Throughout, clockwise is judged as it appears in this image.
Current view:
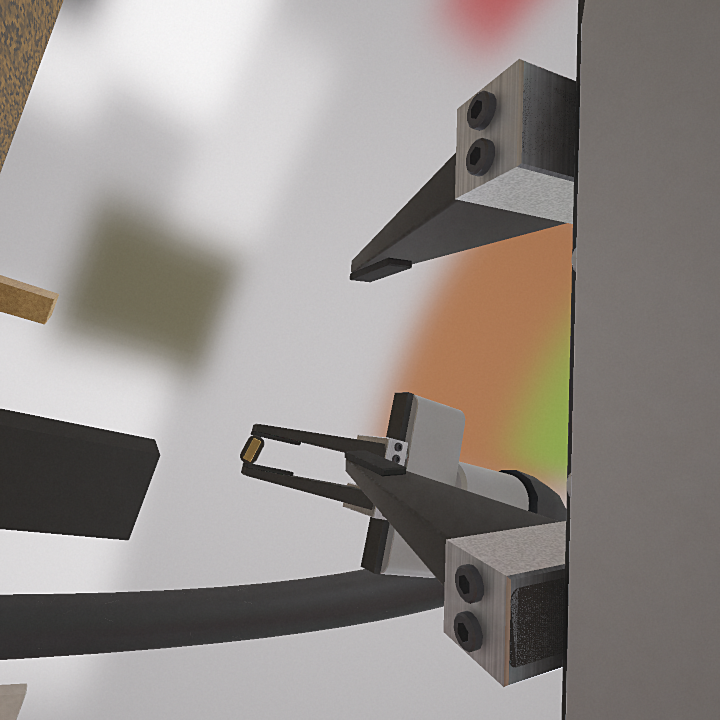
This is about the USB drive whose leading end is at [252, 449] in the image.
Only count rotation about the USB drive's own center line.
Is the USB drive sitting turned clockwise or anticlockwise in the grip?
clockwise
